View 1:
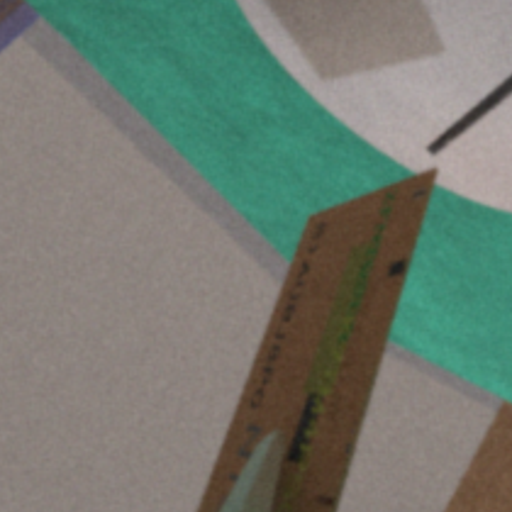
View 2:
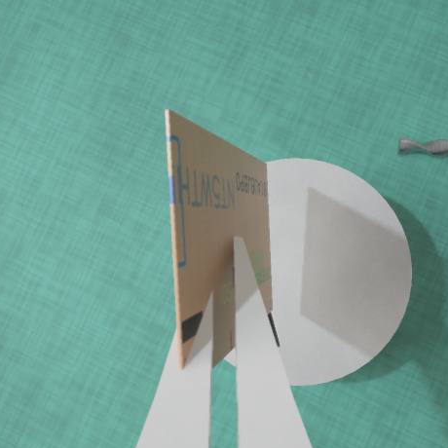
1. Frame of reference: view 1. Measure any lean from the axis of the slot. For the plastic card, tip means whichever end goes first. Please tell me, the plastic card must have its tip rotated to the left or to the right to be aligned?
To the right.
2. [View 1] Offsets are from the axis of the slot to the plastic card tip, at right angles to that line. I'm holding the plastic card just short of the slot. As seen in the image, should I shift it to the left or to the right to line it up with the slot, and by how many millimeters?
To the right, 8.2 mm
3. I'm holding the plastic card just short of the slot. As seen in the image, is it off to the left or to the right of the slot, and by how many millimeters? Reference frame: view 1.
To the left, 8.2 mm
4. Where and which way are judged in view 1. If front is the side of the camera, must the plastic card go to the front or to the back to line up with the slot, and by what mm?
To the front, 13.6 mm.
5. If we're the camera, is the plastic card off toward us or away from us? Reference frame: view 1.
away from us
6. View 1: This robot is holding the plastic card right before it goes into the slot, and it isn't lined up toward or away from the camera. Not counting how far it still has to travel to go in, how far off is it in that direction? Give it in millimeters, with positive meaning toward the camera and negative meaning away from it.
-13.6 mm
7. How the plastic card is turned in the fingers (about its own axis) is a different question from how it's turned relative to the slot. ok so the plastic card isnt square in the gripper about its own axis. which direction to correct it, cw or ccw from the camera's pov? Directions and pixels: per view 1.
cw
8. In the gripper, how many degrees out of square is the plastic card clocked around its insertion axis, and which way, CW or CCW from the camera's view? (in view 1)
3° CCW
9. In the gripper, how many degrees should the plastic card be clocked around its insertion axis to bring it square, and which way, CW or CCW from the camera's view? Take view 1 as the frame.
3° CW
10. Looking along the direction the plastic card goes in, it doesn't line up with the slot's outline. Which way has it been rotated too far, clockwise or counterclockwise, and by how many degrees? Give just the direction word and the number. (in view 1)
clockwise 14
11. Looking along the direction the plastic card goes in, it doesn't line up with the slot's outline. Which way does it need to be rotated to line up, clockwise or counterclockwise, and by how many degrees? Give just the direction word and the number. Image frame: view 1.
counterclockwise 14
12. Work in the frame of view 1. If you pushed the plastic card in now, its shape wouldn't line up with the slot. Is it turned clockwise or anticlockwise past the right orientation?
It's turned clockwise past it.
